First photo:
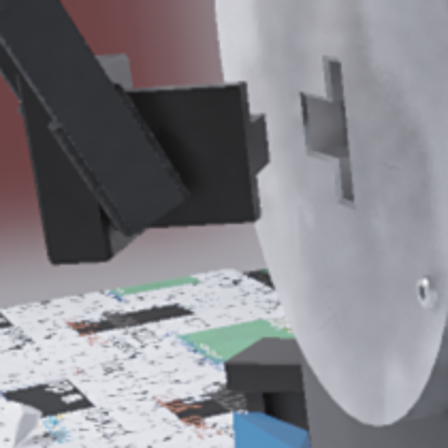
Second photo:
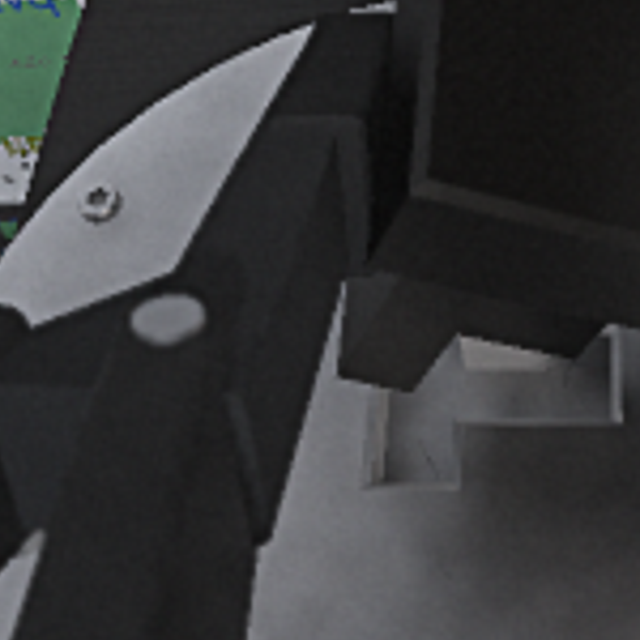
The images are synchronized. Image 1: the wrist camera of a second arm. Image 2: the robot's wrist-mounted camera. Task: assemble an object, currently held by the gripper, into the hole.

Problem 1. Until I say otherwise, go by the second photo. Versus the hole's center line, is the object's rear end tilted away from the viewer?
No
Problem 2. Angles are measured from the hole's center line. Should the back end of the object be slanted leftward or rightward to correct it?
It should be slanted leftward.
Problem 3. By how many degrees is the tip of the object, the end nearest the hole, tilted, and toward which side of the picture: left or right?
25° to the left
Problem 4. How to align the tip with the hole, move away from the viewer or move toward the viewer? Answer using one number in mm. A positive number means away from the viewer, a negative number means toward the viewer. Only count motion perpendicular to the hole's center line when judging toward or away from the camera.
-1.8
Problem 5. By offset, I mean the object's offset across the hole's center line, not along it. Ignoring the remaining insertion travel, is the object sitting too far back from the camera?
Yes.
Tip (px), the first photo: [258, 146]
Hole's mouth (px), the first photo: [324, 129]
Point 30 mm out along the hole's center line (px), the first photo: [186, 147]
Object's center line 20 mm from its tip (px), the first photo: [163, 151]
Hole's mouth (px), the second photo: [494, 374]
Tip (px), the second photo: [463, 295]
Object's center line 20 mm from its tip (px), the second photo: [533, 199]
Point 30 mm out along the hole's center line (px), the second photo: [472, 229]
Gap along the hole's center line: 15.4 mm
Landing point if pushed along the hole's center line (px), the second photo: [475, 364]
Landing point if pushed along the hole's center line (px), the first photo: [328, 136]
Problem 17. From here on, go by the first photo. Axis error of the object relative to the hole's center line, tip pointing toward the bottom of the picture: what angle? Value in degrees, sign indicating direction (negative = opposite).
4
